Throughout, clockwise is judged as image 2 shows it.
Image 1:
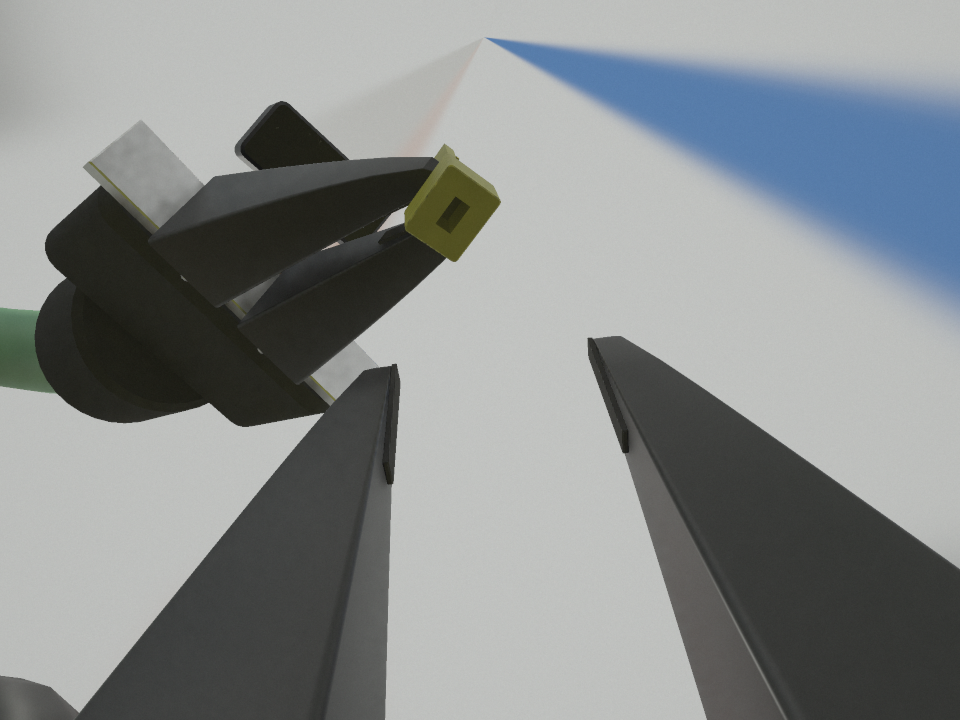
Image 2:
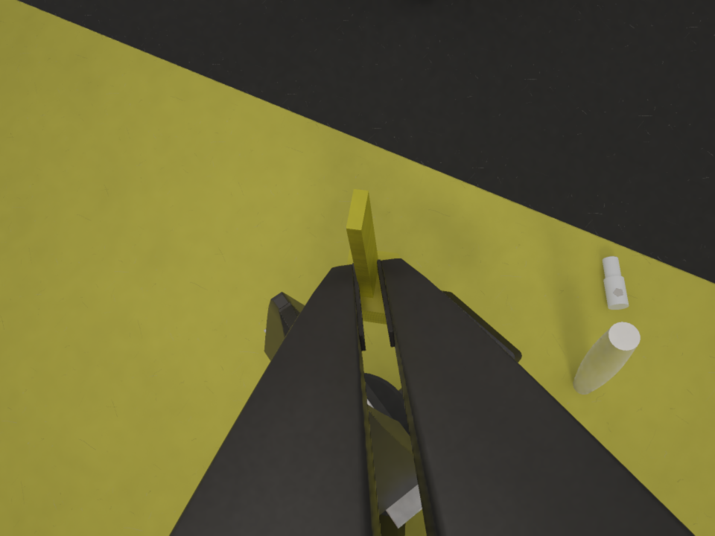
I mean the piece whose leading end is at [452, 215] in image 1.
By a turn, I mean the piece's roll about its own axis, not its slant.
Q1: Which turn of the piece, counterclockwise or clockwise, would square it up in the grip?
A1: Counterclockwise

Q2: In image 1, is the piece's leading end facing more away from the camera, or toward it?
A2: Toward

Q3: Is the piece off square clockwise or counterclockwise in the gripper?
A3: Clockwise
